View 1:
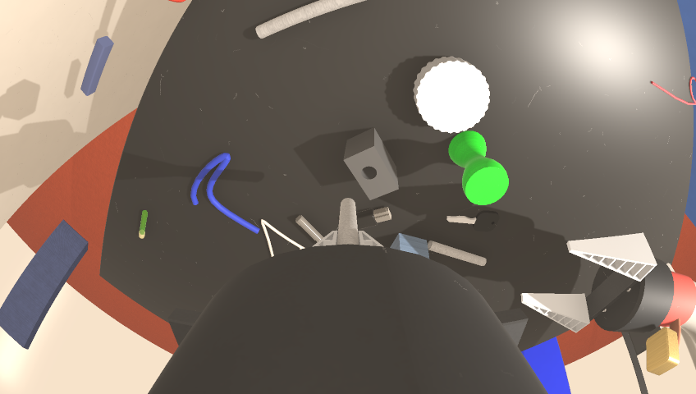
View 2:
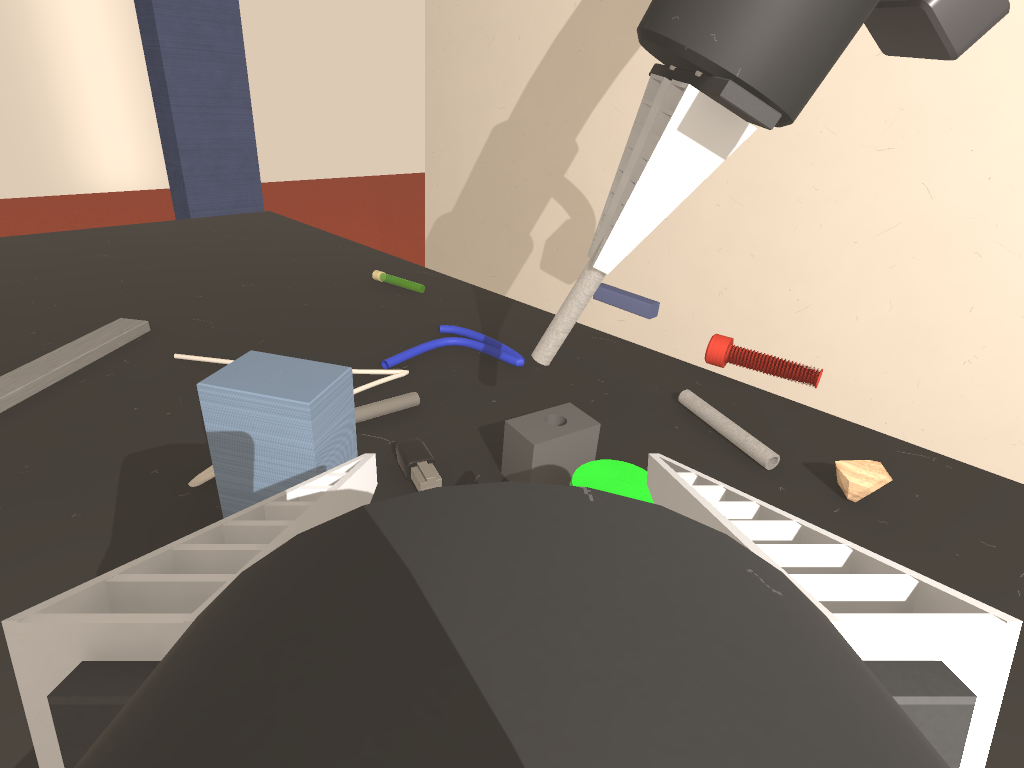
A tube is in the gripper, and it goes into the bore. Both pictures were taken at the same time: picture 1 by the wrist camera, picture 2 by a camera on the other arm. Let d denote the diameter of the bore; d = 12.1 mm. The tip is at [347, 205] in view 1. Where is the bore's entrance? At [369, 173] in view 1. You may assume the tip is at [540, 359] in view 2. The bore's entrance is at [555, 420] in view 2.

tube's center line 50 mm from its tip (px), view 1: [347, 231]
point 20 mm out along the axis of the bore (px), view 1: [368, 188]
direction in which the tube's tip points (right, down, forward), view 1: [0.00, -0.25, 0.97]
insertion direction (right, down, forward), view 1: [0.08, -0.62, 0.78]
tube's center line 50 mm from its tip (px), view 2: [590, 278]
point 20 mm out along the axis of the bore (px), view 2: [559, 386]
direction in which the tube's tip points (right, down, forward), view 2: [-0.47, 0.76, 0.45]
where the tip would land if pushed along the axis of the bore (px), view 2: [535, 406]
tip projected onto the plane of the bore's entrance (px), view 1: [350, 182]

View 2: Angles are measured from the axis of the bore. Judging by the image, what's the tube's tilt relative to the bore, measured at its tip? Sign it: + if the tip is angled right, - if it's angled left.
-24°

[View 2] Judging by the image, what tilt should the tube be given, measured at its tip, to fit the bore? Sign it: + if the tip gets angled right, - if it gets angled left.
24°

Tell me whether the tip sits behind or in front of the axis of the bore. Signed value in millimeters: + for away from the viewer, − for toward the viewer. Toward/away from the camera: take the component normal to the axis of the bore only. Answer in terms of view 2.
12

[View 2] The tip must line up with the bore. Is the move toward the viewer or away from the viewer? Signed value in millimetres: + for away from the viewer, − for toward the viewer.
-12

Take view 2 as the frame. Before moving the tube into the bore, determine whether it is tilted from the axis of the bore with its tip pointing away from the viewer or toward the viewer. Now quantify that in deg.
0°

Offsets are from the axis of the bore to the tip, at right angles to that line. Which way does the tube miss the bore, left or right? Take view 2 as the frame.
left

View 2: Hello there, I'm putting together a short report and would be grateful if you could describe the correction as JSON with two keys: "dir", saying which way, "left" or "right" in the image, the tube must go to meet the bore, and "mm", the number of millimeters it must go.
{"dir": "right", "mm": 12}

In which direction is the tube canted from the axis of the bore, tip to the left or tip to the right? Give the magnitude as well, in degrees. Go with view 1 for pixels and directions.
left, 3°

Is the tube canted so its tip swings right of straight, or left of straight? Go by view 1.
Left
